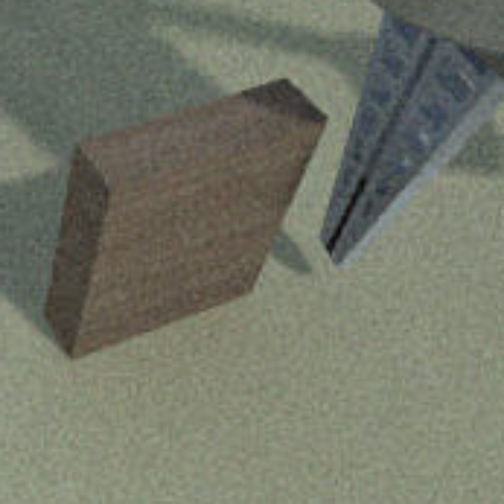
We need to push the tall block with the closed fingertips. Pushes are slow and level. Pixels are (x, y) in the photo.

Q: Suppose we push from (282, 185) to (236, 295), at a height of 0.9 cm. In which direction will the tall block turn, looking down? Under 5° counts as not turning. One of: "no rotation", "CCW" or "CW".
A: CW
